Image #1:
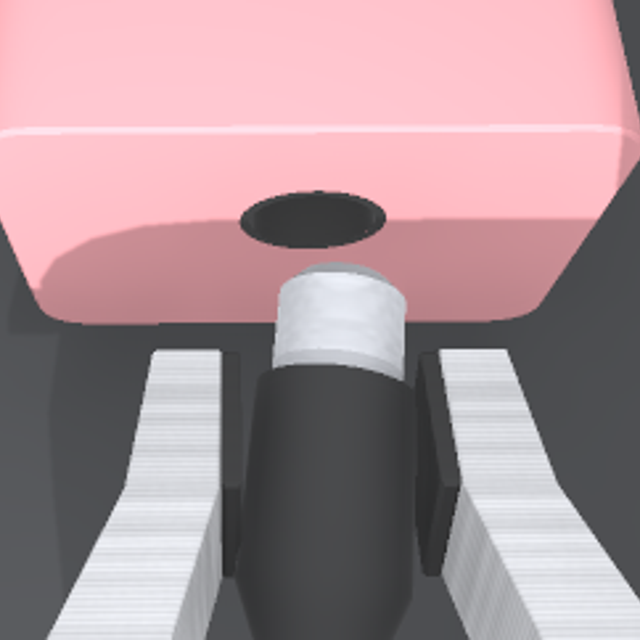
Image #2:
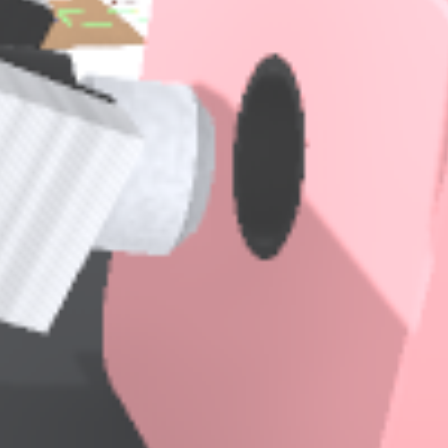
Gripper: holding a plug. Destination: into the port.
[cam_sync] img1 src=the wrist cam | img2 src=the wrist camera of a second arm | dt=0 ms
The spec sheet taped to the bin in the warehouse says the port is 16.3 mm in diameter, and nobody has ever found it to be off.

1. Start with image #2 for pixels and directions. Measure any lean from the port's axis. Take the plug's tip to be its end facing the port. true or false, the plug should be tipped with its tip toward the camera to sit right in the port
false

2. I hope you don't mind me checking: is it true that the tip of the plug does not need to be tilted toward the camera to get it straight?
Yes

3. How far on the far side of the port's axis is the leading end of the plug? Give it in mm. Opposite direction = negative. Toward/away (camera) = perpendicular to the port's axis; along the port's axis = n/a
-3

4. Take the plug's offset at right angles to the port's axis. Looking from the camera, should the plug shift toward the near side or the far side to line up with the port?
Far side
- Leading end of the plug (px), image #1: [343, 280]
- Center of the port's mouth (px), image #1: [312, 221]
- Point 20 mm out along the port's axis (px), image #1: [320, 378]
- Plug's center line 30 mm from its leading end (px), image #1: [326, 538]
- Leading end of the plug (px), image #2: [198, 173]
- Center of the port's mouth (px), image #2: [268, 158]
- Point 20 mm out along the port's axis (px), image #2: [65, 157]
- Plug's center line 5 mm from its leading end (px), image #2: [146, 167]
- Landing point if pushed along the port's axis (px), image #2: [279, 173]
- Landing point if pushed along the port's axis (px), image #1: [339, 221]

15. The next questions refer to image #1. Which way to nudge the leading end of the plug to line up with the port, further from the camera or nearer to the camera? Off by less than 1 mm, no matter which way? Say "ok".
ok

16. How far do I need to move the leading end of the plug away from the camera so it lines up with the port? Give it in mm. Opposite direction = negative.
0

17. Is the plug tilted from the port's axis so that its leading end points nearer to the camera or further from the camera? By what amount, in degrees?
Further, 4°

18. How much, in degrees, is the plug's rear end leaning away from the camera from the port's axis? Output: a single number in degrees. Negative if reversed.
-4
